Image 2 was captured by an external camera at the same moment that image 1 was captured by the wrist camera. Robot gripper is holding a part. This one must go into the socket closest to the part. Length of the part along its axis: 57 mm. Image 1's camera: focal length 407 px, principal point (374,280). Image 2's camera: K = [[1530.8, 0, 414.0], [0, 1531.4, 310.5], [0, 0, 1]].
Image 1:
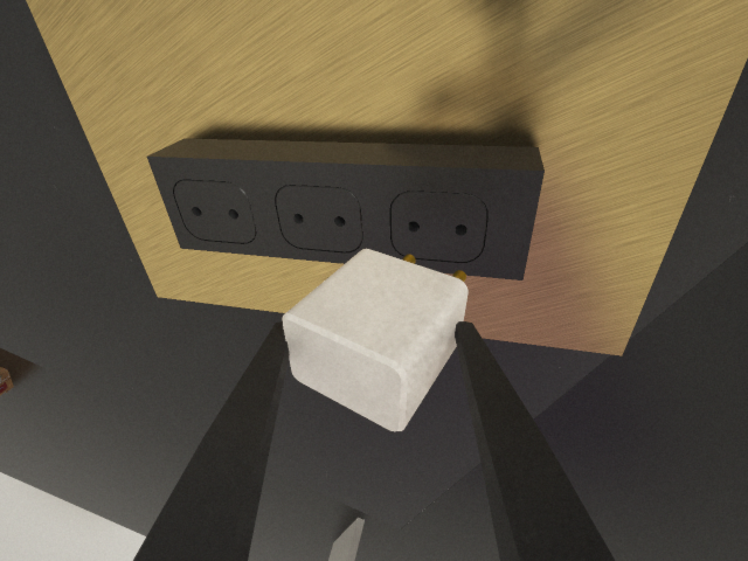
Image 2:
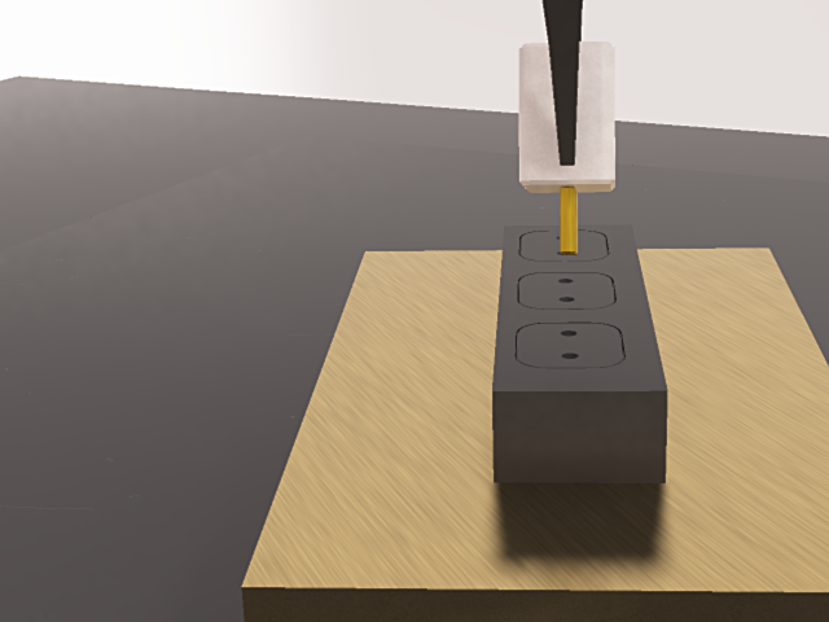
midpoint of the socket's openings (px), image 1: (436,228)
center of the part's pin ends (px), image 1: (435,266)
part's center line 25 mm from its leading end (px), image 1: (400,306)
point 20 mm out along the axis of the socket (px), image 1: (430,253)
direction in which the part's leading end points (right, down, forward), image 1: [0.53, -0.51, 0.68]
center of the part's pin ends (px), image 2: (568,254)
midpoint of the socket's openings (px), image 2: (569,344)
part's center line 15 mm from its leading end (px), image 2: (568,200)
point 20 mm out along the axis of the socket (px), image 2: (569,278)
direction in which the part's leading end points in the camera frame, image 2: [0.01, 1.00, 0.01]
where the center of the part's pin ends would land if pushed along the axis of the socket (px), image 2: (568,347)
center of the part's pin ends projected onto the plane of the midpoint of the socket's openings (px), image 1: (443,229)
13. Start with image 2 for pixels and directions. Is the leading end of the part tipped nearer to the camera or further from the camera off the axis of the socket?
nearer
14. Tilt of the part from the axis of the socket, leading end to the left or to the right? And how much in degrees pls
0°
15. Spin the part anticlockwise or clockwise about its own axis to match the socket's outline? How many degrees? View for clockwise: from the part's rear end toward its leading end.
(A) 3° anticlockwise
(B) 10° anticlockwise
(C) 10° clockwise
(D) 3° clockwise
A
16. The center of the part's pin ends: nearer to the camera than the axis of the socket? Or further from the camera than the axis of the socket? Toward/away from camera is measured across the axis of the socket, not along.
nearer
